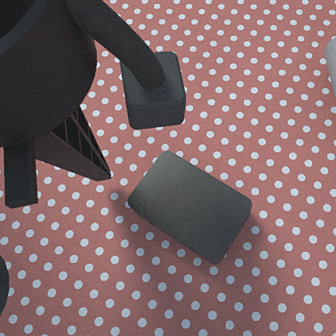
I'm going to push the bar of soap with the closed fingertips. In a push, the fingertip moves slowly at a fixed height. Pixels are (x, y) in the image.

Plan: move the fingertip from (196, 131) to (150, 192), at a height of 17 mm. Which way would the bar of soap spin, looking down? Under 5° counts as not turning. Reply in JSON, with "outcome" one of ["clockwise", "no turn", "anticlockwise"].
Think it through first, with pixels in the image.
In the image, it goes mostly down.
The center of mass is at (190, 206).
The push's line passes left of the center of mass.
Pushing down, left of the center of mass, turns it counterclockwise.
Answer: {"outcome": "anticlockwise"}
